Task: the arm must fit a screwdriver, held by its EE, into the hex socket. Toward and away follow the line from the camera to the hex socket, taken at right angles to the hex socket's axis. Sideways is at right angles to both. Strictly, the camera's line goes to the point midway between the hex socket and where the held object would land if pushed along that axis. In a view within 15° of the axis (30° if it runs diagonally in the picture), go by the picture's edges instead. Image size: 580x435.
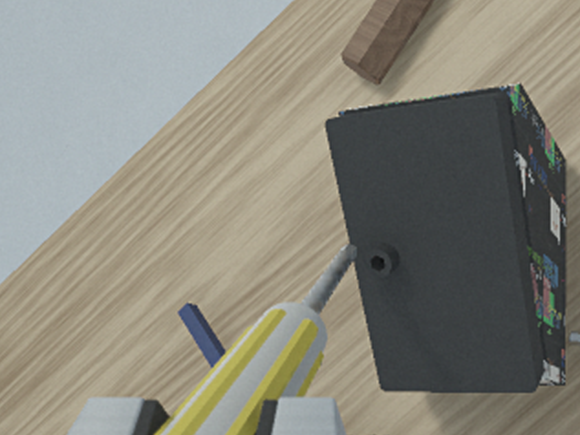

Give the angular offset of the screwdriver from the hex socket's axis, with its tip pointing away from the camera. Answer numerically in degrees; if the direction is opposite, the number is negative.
16
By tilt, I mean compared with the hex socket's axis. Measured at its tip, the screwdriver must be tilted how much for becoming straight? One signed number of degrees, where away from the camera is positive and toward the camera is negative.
-16°
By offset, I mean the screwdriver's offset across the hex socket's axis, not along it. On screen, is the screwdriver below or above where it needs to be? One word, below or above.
above
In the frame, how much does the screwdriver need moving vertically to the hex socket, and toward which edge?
9 mm, toward the bottom edge
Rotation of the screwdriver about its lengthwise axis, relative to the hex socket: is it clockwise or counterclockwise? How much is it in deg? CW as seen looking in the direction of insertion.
Unclear from this view: somewhere between 33 degrees clockwise and 3 degrees clockwise. I'd look again from closer, or from another side.
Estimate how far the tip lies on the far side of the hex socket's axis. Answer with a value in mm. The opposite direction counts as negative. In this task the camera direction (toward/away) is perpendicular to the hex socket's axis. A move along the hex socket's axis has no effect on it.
5
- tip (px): (349, 250)
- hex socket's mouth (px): (377, 263)
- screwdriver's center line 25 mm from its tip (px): (335, 271)
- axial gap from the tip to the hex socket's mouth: 2 mm
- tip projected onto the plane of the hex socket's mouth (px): (352, 249)
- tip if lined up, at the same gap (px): (375, 265)
